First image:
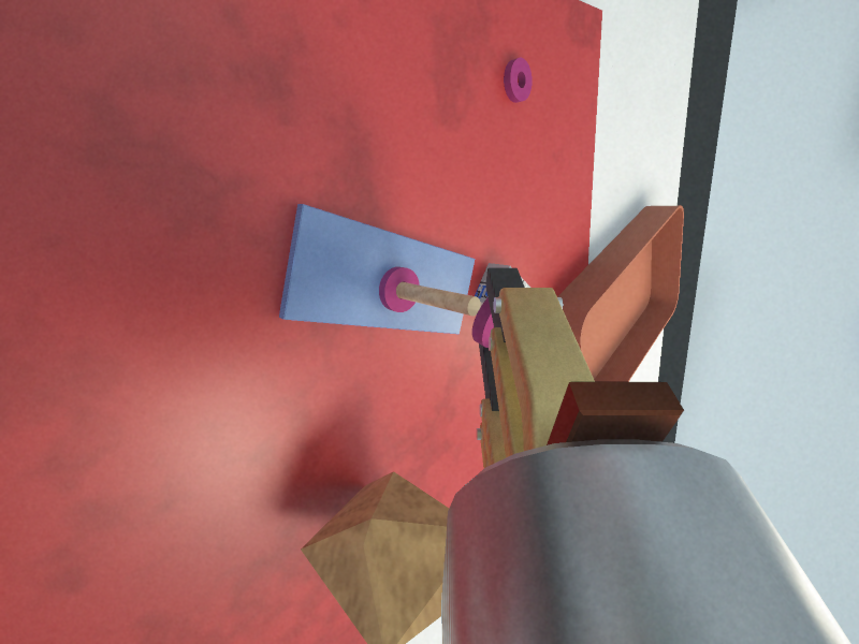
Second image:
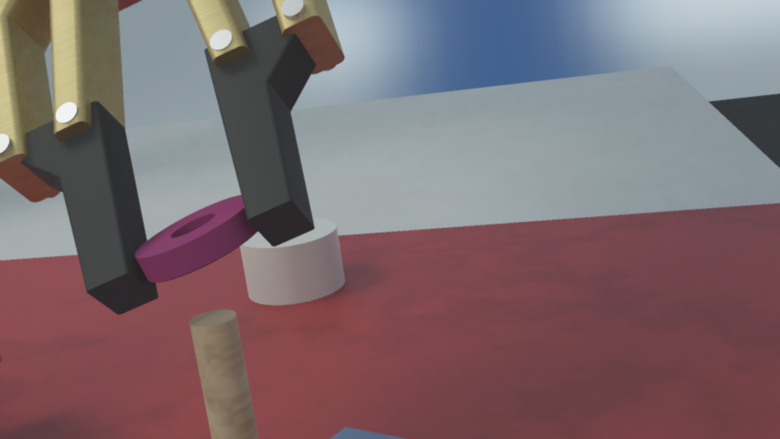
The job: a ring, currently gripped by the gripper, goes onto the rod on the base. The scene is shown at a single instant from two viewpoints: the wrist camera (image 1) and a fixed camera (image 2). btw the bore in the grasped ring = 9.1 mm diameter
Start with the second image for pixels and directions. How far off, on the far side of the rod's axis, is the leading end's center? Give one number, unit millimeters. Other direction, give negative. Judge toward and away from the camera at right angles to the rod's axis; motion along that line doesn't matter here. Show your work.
The second image: leading end at (206, 250), rod at (212, 317)
The first image: leading end at (489, 316), rod at (474, 306)
Let g be the gap along the axis, d the offset away from the second image's camera, and s the offset to the right in the second image
s ≈ 1.1 mm
In the second image it looks 12.4 mm out along the axis: 0.95 g + 0.33 d = 12.4
In the first image it looks 2.4 mm across the axis (down is positive): 0.74 d - 0.67 s = 2.4
Solving: g = 11.6 mm, d = 4.2 mm
Answer: +4.2

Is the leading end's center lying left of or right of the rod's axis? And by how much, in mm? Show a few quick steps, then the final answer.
Leading end at (206, 250), rod at (212, 317)
Gap along the axis ≈ 11.7 mm
Pushed straight on, it lands at (217, 309)
Its miss has a component of 5.9 px right
Scale that way ≈ 5.5 px/mm
Offset = 5.9 / 5.5 = 1.1 mm
Answer: Right, 1.1 mm

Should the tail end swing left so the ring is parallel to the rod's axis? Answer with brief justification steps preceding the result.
Leading end at (206, 250)
10 mm back along its center line: (181, 202)
If it were straight, that would be at (196, 197)
The difference has a component of 16.4 px left
At about 5.6 px/mm, that's 16.4 / 5.6 = 2.9 mm
Its tail end leans asin(2.9 / 10) = 17° that way, so its leading end points right
Answer: No
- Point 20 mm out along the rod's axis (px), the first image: (513, 315)
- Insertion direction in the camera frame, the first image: [-0.69, -0.20, 0.70]
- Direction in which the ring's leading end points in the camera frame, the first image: [-0.73, -0.44, 0.52]
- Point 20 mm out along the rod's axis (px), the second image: (193, 213)
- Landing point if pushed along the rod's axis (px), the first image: (467, 310)

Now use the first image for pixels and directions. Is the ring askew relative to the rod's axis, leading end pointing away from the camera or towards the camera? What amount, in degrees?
Towards, 11 degrees
